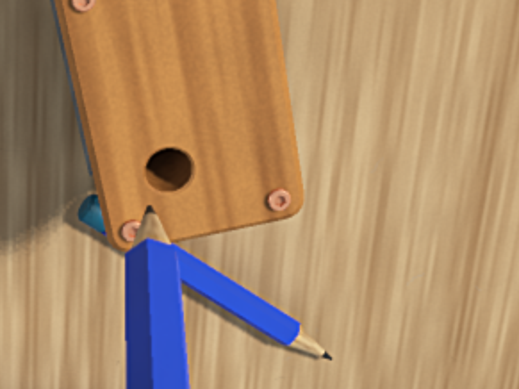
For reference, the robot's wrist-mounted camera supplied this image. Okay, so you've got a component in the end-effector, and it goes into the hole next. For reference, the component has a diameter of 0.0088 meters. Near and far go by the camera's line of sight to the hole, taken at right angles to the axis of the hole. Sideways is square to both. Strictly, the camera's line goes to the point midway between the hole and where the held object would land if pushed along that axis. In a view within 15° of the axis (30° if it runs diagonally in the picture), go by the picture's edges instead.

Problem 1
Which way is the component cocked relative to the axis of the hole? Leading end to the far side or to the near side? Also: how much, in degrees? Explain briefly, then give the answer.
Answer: If it were straight, the component would be seen about 23° from end-on
It's seen about 32° from end-on
Its back end leans 32 - 23 = 9° to the far side, so its leading end points to the near side
So: 9 degrees to the near side
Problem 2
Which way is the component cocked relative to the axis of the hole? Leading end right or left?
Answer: Right
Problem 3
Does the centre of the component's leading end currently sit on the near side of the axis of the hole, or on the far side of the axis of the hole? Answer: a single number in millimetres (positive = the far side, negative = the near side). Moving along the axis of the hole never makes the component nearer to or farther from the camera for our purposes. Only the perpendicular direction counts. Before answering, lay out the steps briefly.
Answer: Leading end at x=149, y=207, hole at x=168, y=171
Gap along the axis ≈ 39.7 mm
Pushed straight in, it lands at x=126, y=133
Its miss has a component of 50.3 px to the near side
Scale that way ≈ 4.68 px/mm
Offset = 50.3 / 4.68 = 10.7 mm
So: -10.7
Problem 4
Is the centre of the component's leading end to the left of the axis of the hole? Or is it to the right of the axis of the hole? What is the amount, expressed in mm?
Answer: 5.4 mm left
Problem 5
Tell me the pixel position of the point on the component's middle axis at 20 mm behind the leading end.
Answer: x=153, y=278
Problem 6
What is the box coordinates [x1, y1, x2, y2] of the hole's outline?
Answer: [145, 149, 192, 193]
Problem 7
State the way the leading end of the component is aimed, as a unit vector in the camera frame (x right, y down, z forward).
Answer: [0.08, -0.51, 0.86]
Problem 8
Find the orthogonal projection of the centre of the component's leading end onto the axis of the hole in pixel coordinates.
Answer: x=200, y=252
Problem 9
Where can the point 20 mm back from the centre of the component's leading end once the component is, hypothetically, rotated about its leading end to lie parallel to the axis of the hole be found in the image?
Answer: x=165, y=257
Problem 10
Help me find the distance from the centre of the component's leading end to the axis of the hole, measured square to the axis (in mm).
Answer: 12.0
